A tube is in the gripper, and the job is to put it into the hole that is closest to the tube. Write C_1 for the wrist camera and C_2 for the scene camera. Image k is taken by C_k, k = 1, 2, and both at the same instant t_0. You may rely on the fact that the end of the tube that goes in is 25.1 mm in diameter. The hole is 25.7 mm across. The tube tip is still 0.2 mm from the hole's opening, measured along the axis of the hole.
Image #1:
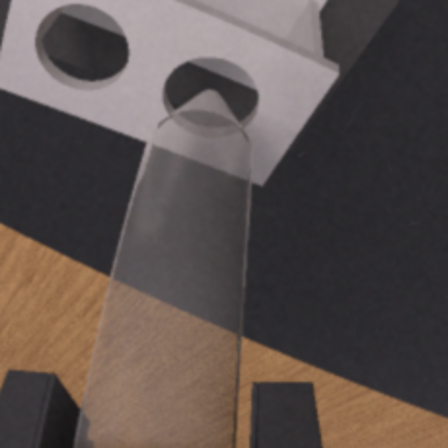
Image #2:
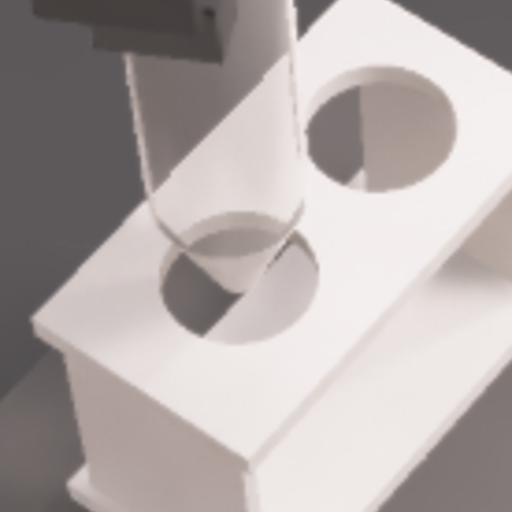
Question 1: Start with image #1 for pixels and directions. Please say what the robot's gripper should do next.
It's lined up and straight, so slide it straight in.
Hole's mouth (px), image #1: (210, 99)
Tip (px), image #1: (210, 99)
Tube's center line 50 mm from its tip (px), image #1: (184, 242)
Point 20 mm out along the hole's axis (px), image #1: (201, 146)
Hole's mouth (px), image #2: (239, 277)
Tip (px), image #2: (238, 276)
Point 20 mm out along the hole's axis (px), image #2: (230, 201)
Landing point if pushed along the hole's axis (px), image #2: (238, 276)
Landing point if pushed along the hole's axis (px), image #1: (210, 99)
